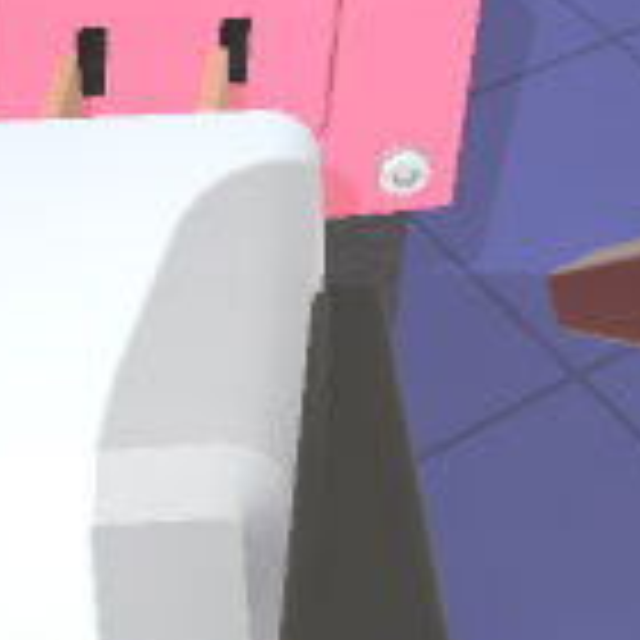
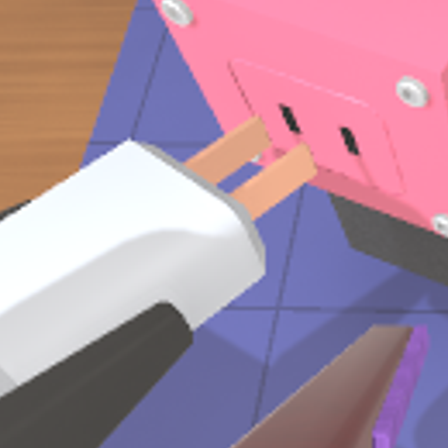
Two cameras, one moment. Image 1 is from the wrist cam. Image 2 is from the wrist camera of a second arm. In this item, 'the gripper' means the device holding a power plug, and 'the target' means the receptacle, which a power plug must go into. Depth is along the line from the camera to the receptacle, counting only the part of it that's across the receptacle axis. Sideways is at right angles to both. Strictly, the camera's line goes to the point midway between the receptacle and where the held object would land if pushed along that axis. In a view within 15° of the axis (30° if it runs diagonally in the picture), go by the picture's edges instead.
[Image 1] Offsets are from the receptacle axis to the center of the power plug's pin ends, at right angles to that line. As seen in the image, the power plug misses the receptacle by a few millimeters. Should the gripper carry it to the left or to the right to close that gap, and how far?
To the right, 1.8 mm

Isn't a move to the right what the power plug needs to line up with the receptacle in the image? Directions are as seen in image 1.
Yes

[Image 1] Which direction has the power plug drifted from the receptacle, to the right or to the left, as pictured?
It has drifted to the left.

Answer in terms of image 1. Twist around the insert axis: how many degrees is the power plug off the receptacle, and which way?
7°, counterclockwise

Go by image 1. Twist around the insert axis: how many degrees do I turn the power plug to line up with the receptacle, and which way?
7°, clockwise

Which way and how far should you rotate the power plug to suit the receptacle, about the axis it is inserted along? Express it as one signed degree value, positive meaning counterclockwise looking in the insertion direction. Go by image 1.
-7°

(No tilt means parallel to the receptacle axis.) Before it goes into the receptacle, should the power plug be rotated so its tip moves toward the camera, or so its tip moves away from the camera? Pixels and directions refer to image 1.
It should be rotated so its tip moves toward the camera.

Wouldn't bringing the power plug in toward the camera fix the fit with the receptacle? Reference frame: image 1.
No

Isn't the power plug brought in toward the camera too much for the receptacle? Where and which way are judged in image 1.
Yes

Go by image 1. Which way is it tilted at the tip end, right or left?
right
